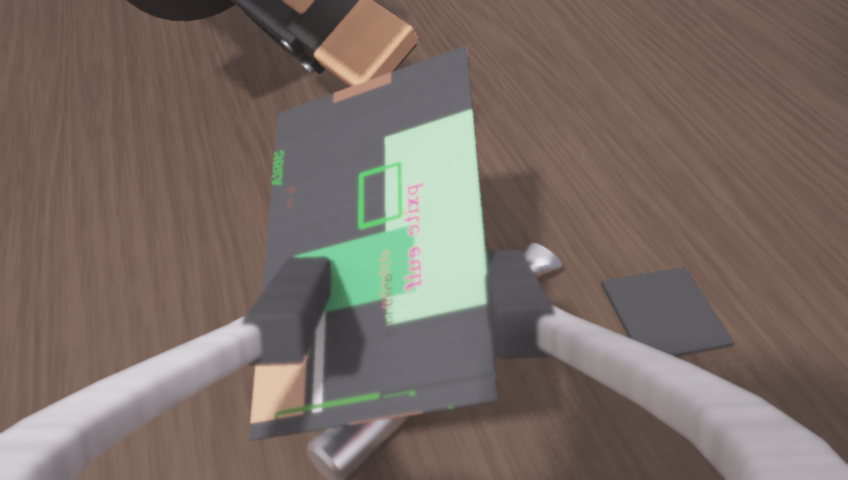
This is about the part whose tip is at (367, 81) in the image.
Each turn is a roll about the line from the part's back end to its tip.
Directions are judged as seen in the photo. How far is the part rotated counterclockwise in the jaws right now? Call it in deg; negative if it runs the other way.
24.0
